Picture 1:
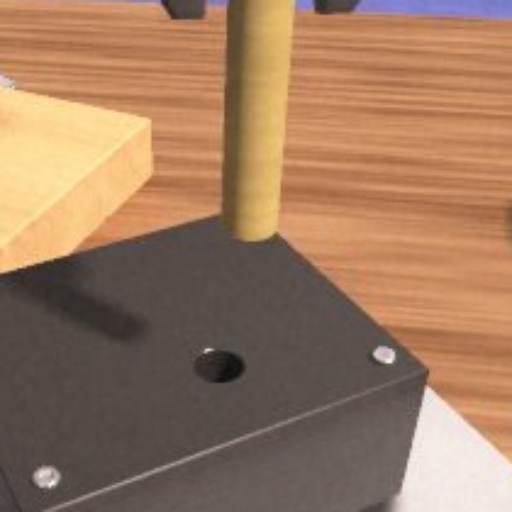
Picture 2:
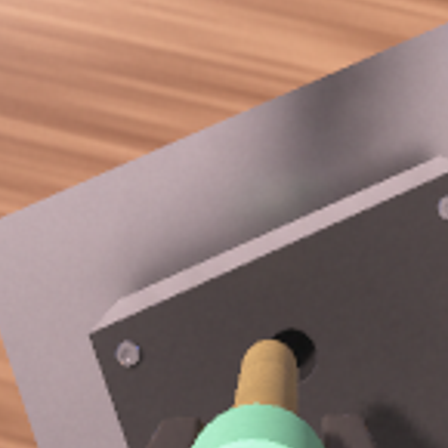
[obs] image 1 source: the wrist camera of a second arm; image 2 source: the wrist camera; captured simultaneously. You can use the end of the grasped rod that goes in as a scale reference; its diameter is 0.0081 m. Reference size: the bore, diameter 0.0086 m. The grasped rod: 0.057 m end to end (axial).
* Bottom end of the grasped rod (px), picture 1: (248, 228)
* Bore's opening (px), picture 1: (218, 365)
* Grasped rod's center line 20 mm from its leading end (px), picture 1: (255, 95)
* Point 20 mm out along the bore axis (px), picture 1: (221, 266)
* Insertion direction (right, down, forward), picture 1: [0.01, 0.76, 0.65]
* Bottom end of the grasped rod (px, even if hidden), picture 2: (269, 369)
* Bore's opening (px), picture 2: (291, 356)
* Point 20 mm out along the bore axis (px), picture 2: (291, 388)
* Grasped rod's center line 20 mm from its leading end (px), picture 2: (265, 410)
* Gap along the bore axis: 29.8 mm
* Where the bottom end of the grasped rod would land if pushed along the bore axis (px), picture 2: (274, 325)
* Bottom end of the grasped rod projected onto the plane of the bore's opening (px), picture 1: (240, 383)
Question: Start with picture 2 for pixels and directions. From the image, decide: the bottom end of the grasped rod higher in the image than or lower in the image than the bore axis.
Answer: Higher
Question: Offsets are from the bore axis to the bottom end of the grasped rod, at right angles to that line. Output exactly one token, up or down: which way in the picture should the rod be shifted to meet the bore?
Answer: down
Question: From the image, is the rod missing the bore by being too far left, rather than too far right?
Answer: Yes
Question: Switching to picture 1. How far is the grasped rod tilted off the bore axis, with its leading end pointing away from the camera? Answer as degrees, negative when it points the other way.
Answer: 0
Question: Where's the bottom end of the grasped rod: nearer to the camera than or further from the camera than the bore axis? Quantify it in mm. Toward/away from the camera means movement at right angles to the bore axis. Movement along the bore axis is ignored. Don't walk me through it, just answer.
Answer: Nearer, 4.5 mm
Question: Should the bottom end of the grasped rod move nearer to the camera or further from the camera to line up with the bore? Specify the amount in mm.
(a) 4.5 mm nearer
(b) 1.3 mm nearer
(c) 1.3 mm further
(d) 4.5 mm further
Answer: d
